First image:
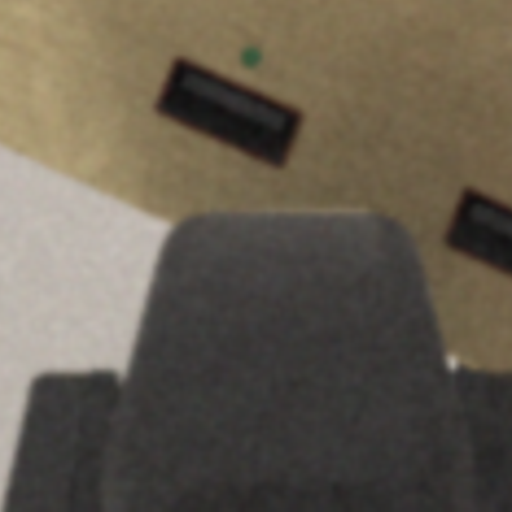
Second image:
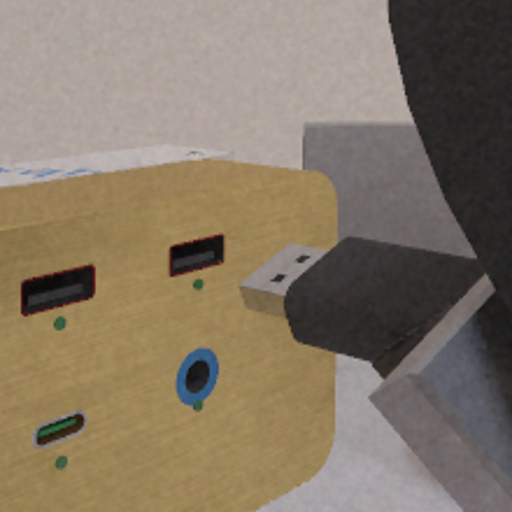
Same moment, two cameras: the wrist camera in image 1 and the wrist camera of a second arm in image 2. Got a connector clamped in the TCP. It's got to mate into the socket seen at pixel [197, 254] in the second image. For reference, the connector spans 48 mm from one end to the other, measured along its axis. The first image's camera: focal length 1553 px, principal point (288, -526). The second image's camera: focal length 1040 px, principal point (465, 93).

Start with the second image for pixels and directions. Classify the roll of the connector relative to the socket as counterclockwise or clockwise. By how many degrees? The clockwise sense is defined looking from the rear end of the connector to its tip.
Counterclockwise, 22.7°

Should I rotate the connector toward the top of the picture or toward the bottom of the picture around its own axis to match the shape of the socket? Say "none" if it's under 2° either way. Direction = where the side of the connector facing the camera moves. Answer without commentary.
Up

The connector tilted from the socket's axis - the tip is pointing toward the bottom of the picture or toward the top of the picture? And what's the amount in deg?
Up, 1.2°

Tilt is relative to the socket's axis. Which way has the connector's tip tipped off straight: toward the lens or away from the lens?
Away from the lens, by 3.5°.

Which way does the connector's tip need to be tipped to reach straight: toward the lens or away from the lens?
Toward the lens, by 3.5°.

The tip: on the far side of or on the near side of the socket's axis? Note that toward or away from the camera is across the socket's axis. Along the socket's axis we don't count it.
Near side

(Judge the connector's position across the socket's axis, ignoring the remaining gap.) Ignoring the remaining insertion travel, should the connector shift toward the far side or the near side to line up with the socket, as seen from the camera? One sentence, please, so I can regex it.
It should shift toward the far side.

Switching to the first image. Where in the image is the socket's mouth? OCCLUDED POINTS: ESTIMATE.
(228, 112)

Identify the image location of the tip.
(288, 239)

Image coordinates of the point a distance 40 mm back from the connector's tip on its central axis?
(288, 479)

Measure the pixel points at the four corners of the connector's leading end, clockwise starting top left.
(208, 206), (369, 206), (369, 271), (207, 271)

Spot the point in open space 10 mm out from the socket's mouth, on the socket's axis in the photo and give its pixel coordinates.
(217, 134)

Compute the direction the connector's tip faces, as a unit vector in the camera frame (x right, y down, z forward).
[0.00, 0.19, 0.98]

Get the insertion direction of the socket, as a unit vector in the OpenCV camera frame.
[0.06, 0.21, 0.97]

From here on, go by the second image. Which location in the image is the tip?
(268, 275)

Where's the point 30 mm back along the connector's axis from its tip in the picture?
(421, 309)

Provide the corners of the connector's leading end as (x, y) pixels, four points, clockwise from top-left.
(236, 284), (289, 242), (297, 265), (245, 309)

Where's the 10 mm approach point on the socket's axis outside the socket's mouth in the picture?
(240, 263)

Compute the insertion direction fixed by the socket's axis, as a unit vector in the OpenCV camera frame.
[-0.85, -0.06, 0.52]

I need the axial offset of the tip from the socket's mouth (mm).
24 mm

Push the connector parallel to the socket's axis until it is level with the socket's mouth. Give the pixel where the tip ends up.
(161, 254)

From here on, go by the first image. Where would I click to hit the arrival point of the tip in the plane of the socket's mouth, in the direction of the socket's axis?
(304, 168)

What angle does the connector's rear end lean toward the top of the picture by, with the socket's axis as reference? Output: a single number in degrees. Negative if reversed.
-1.5
